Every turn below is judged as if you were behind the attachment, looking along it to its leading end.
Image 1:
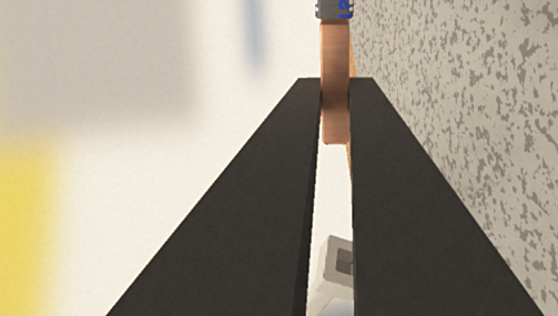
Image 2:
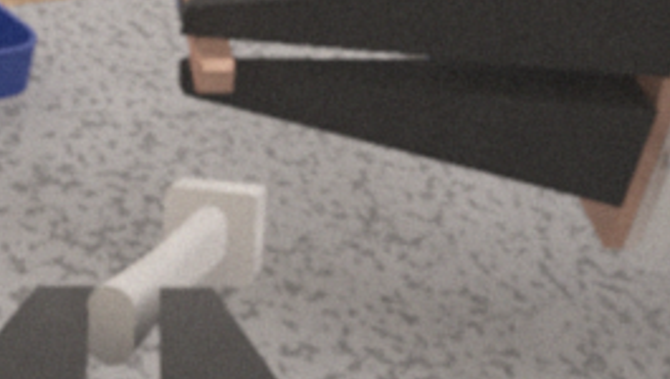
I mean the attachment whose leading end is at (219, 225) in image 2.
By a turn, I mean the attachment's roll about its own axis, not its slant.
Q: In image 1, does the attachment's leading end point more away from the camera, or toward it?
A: toward
